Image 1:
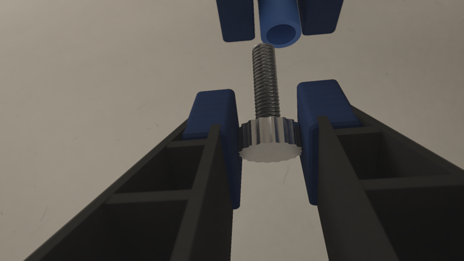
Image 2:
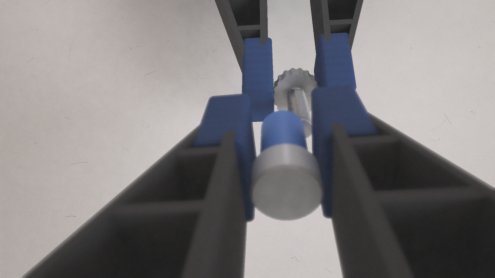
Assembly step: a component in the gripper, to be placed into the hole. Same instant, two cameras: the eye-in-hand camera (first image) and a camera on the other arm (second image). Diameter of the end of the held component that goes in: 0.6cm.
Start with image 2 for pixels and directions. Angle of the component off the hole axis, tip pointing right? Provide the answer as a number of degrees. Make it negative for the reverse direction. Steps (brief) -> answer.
Tip at (301, 129)
20 mm back along its center line: (296, 99)
If it were straight, that would be at (295, 96)
The difference has a component of 0.6 px right
At about 3.39 px/mm, that's 0.6 / 3.39 = 0.2 mm
Its rear end leans asin(0.2 / 20) = 1° that way, so its tip points left
Final answer: -1
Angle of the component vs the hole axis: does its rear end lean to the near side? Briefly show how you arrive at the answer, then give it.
Tip at (301, 129)
20 mm back along its center line: (296, 99)
If it were straight, that would be at (295, 96)
The difference has a component of 2.6 px to the far side
At about 3.05 px/mm, that's 2.6 / 3.05 = 0.9 mm
Its rear end leans asin(0.9 / 20) = 3° that way, so its tip points to the near side
Final answer: no
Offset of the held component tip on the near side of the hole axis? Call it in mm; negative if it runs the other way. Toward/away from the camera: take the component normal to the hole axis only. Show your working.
Image 2: tip at (301, 129), hole at (282, 129)
Image 1: tip at (263, 49), hole at (281, 34)
Let g be the gap along the axis, d the offset away from image 2's camera, and s the offset to the right in image 2
s ≈ 4.5 mm
In image 2 it looks -0.4 mm out along the axis: 0.5 g - 0.87 d + 0.05 s = -0.4
In image 1 it looks 2.9 mm out along the axis: 0.76 g + 0.64 d - 0.12 s = 2.9
Solving: g = 2.6 mm, d = 2.2 mm
Final answer: -2.2
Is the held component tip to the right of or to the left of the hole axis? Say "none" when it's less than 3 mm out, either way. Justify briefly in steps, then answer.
Tip at (301, 129), hole at (282, 129)
Gap along the axis ≈ 2.6 mm
Pushed straight in, it lands at (302, 135)
Its miss has a component of 19.1 px right
Scale that way ≈ 4.2 px/mm
Offset = 19.1 / 4.2 = 4.5 mm
Final answer: right
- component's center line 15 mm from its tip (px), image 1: (266, 101)
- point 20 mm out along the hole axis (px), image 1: (289, 103)
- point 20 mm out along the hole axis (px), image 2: (279, 95)
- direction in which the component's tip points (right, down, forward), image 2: [-0.07, 0.48, -0.87]
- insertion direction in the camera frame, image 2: [-0.05, 0.52, -0.85]
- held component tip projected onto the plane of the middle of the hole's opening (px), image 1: (262, 41)
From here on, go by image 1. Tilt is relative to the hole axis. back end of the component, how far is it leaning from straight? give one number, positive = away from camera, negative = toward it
+2°
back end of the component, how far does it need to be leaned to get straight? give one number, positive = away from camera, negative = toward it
-2°
